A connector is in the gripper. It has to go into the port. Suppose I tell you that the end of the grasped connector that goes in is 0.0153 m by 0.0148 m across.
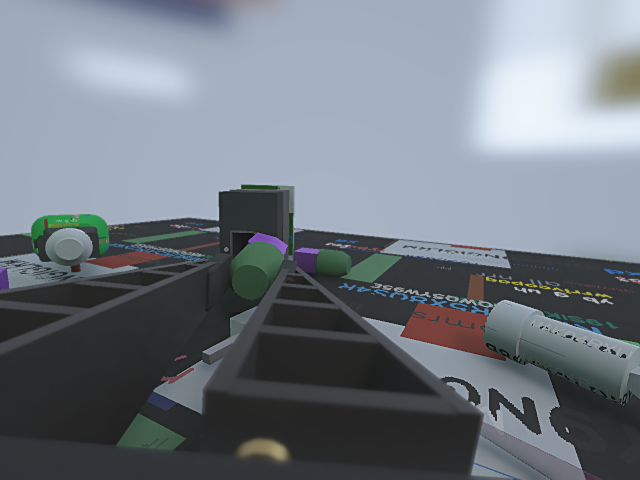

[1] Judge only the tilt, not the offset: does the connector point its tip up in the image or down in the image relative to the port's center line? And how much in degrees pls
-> Up, 3°

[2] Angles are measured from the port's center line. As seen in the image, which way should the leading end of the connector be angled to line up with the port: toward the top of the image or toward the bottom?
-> bottom

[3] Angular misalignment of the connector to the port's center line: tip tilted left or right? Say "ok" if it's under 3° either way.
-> ok

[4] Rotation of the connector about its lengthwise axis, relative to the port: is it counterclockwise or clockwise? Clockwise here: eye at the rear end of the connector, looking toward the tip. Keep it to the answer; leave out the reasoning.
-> Clockwise

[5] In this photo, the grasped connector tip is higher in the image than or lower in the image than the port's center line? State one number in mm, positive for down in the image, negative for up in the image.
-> 0.8

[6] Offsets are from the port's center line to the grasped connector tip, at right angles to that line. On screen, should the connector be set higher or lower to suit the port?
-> higher

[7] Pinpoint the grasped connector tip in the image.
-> (269, 252)

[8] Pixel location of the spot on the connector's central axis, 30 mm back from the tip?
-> (255, 273)

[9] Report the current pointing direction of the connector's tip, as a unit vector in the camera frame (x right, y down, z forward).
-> [0.01, -0.22, 0.98]

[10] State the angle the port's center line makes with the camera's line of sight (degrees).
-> 17°

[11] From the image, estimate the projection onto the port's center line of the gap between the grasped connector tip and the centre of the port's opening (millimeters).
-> 1.5 mm

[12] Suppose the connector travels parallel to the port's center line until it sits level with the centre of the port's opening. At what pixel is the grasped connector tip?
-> (269, 251)

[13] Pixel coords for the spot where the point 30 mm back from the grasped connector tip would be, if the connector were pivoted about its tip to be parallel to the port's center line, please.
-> (257, 269)

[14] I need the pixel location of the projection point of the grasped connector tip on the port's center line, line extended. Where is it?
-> (248, 250)
